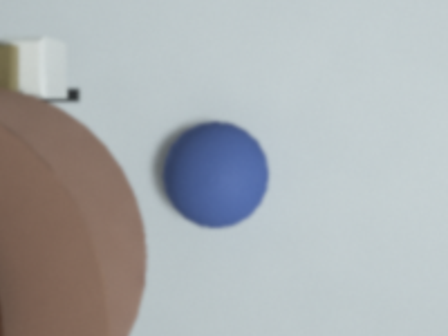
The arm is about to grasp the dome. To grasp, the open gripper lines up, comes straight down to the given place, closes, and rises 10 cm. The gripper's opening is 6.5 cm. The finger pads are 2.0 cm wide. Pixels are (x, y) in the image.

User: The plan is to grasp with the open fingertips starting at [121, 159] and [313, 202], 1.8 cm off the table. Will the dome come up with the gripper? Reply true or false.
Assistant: false
